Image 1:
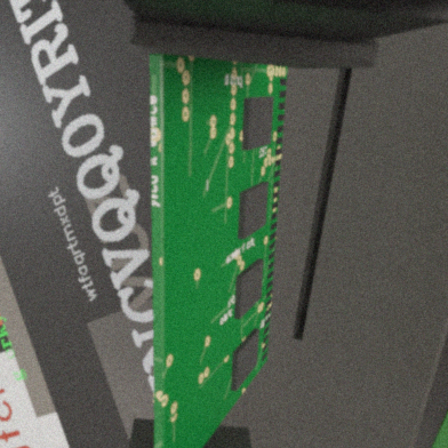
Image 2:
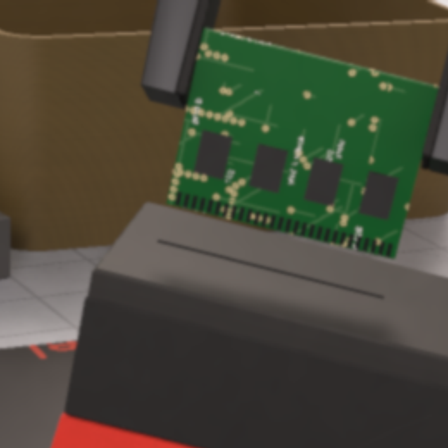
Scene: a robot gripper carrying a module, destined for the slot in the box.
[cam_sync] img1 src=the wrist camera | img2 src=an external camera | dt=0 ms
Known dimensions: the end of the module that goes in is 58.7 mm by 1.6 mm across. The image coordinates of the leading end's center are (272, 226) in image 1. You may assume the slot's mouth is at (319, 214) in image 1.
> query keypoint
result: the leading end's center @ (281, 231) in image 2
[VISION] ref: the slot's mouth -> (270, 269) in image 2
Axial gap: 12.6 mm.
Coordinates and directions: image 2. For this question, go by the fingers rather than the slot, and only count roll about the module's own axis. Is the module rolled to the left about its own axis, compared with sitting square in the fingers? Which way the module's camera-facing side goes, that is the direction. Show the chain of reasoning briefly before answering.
Across its leading end, its midline runs from (170, 204) to (391, 258)
Square in the fingers, that would run from (171, 201) to (390, 260)
So it's rolled about 4° to the right
Final answer: no

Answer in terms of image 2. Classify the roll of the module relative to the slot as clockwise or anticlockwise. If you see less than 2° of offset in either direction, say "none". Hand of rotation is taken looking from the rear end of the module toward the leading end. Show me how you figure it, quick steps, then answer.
Across its leading end, its midline runs from (170, 204) to (391, 258)
Matched to the slot, that would run from (171, 201) to (390, 260)
So it's rolled about 4° anticlockwise
Final answer: anticlockwise

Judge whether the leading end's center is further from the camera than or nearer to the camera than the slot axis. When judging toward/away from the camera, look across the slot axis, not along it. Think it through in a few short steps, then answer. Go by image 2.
Image 2: leading end at (281, 231), slot at (270, 269)
Image 1: leading end at (272, 226), slot at (319, 214)
Let g be the gap along the axis, d the offset away from image 2's camera, and s the offset to the right in image 2
s ≈ 0.5 mm
In image 2 it looks 9.9 mm out along the axis: 0.95 g + 0.33 d = 9.9
In image 1 it looks 8.2 mm out along the axis: 0.29 g - 0.67 d + 0.68 s = 8.2
Solving: g = 12.6 mm, d = -6.3 mm
Final answer: nearer

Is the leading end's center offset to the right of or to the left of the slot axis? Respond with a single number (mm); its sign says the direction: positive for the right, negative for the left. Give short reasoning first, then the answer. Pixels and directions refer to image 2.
Leading end at (281, 231), slot at (270, 269)
Gap along the axis ≈ 12.6 mm
Pushed straight in, it lands at (271, 277)
Its miss has a component of 2.2 px to the right
Scale that way ≈ 3.95 px/mm
Offset = 2.2 / 3.95 = 0.6 mm
Final answer: 0.6

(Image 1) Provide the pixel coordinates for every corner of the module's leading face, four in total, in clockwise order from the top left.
(278, 71), (287, 71), (267, 355), (260, 354)

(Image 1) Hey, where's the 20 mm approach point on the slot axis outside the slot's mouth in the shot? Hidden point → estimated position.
(293, 235)

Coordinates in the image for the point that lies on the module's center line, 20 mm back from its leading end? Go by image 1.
(234, 253)

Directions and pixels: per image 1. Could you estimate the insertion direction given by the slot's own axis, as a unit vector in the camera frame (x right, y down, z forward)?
[0.44, -0.28, 0.86]

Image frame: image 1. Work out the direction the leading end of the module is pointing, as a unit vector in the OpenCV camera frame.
[0.44, -0.29, 0.85]

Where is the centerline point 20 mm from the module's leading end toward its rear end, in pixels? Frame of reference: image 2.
(299, 156)

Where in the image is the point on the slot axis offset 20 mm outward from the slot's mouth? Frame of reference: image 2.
(286, 195)

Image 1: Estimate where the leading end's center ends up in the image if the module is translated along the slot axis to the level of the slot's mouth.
(290, 214)

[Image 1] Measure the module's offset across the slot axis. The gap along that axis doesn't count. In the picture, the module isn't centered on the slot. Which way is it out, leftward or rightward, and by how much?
Leftward, 6.2 mm

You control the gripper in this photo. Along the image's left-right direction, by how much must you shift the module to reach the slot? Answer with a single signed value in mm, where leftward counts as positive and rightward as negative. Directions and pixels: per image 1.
-6.2 mm
